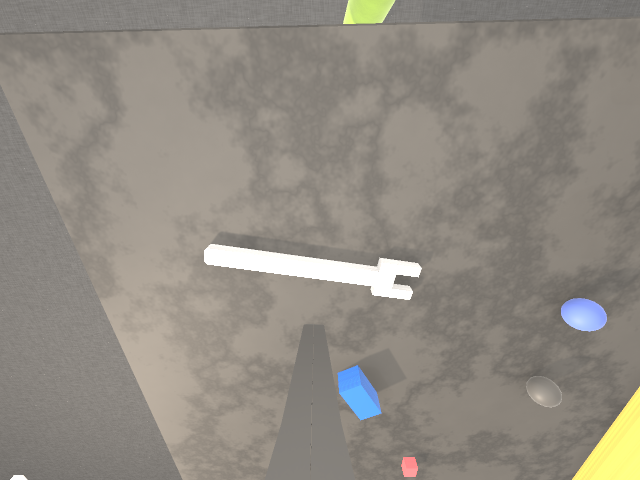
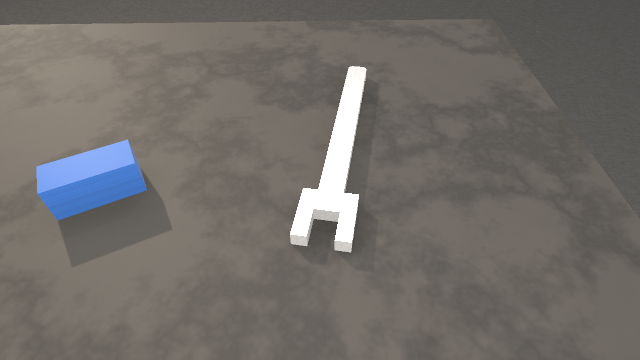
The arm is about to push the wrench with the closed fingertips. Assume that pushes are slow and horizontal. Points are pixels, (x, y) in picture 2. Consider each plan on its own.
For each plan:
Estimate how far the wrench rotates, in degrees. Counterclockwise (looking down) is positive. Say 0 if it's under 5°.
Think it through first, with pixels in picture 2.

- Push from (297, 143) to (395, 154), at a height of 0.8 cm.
Center of mass: (341, 145)
Looking along the push, its line passes 0.7 cm right of the center of mass.
Pushing on the right turns it counterclockwise.
Answer: 21

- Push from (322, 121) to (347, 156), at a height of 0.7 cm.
Center of mass: (341, 145)
Looking along the push, its line passes 0.2 cm right of the center of mass.
That leaves almost no lever to turn it.
Answer: 0

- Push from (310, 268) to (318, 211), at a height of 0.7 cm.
Center of mass: (341, 145)
Looking along the push, its line passes 1.2 cm left of the center of mass.
The fingertip meets that side 86° from head-on, so it slides along it, and the force ends up near the center of mass.
Answer: 0
